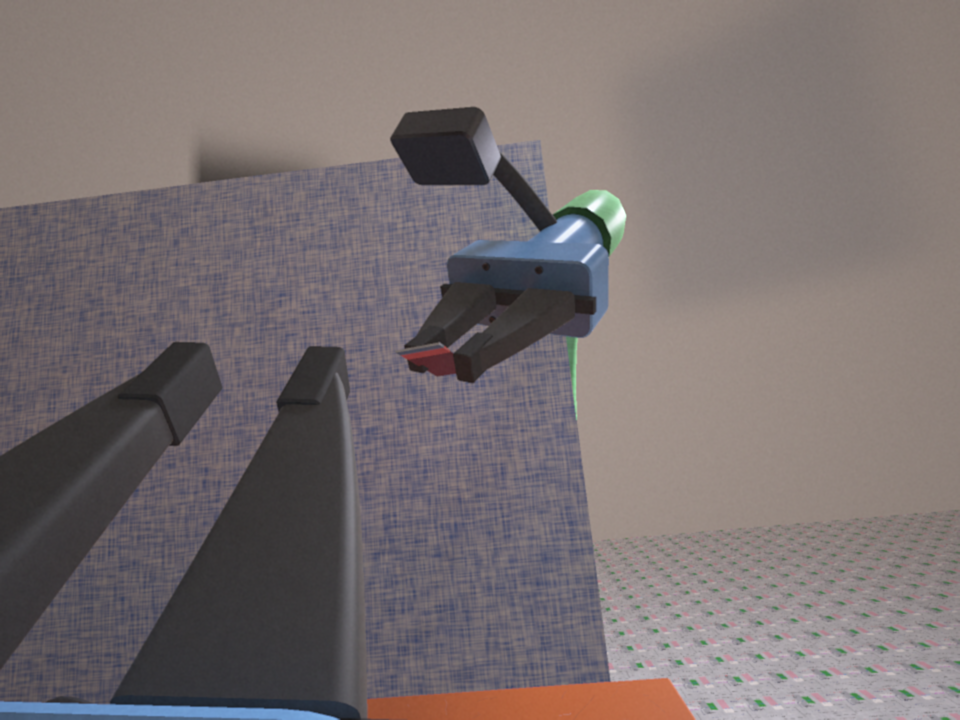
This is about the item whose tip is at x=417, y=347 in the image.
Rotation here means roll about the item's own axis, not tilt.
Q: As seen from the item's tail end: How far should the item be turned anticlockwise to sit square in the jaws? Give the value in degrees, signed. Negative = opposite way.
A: 18
